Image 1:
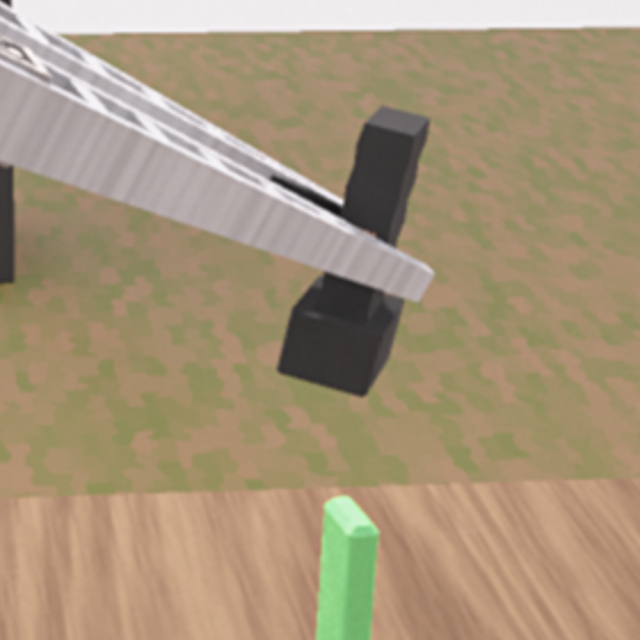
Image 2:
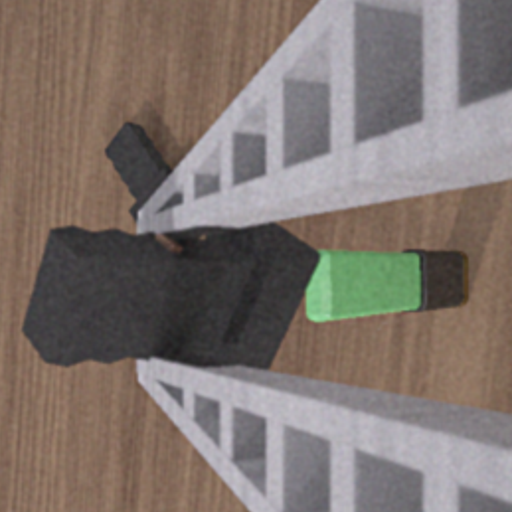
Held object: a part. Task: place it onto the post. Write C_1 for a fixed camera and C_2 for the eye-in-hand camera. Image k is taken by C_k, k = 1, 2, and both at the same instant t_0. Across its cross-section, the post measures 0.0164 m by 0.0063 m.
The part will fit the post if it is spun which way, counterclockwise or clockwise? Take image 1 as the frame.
counterclockwise
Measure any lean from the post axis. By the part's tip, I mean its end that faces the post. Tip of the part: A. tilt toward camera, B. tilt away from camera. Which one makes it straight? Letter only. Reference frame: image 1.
B
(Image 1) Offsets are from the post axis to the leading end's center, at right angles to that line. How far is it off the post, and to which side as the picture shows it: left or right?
5.2 mm to the left
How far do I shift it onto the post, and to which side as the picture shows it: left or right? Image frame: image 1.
5.2 mm to the right
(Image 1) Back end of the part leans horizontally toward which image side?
Right
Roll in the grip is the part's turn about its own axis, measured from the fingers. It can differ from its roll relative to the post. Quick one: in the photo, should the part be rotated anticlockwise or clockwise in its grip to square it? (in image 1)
It should be rotated anticlockwise in its grip.
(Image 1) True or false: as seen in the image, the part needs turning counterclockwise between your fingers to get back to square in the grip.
True
